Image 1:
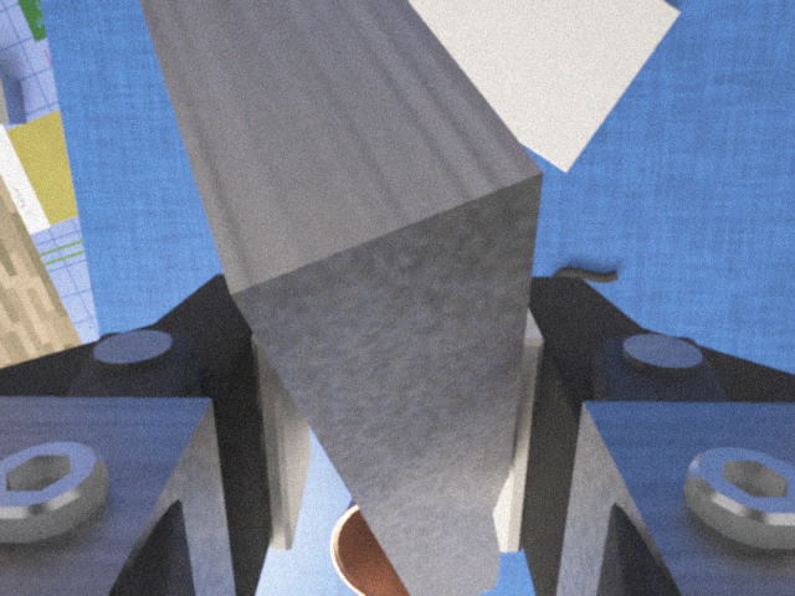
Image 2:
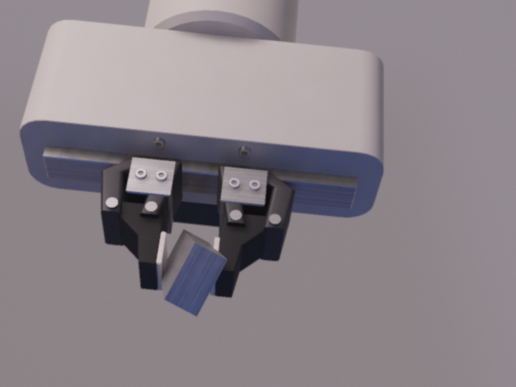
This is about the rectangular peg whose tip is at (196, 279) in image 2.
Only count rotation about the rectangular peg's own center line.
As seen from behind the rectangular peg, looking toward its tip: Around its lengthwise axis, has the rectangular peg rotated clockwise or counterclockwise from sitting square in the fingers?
Counterclockwise
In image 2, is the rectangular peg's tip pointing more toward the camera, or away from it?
Toward
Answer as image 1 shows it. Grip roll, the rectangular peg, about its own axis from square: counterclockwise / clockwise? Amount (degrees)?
Counterclockwise, 23°
